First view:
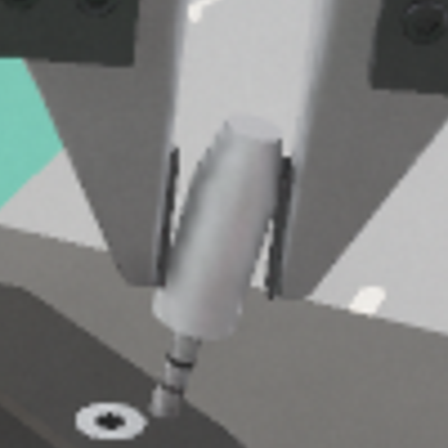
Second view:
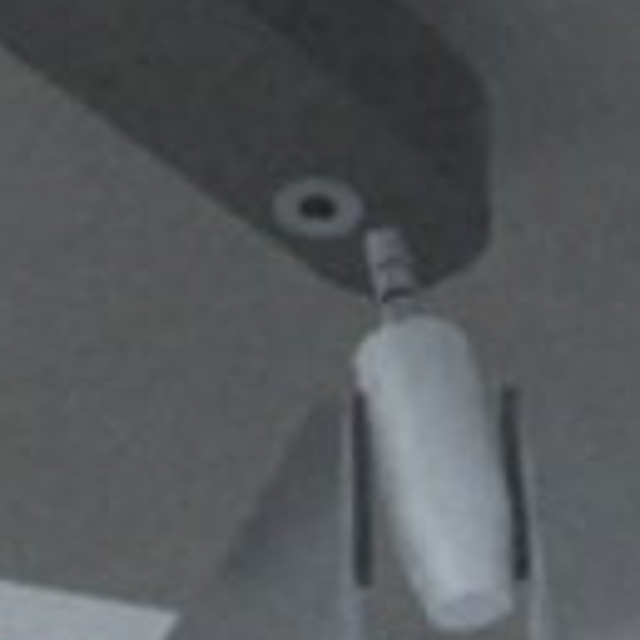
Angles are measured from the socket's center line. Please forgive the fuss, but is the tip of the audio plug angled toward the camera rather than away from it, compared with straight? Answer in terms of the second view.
No

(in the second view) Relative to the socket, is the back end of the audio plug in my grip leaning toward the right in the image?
Yes

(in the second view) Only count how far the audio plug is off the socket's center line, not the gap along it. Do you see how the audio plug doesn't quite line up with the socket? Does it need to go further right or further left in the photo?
It needs to go further left.

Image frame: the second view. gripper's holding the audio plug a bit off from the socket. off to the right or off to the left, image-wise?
to the right
